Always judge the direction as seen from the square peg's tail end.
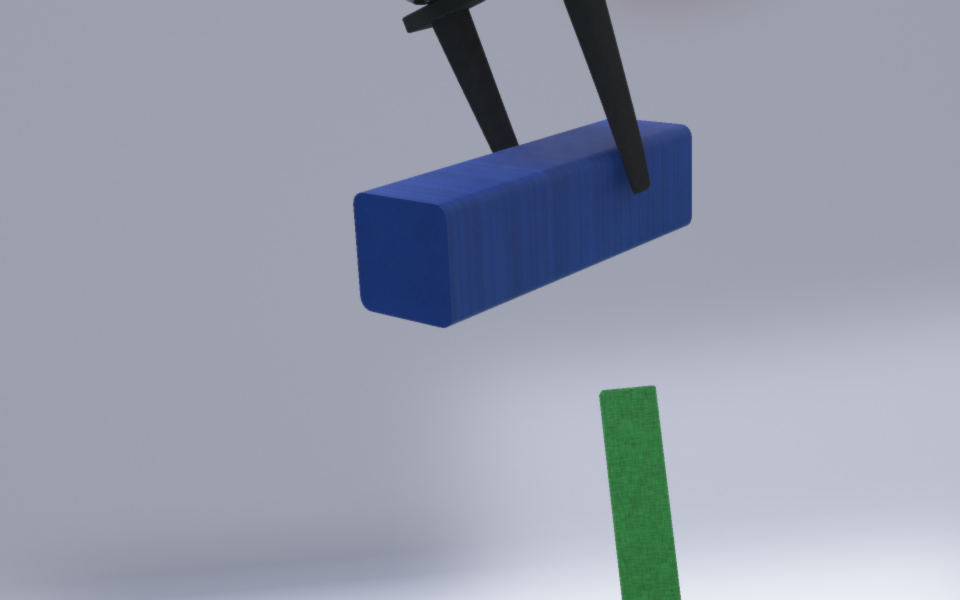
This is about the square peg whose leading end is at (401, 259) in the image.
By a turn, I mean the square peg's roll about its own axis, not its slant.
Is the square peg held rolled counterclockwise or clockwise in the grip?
Counterclockwise
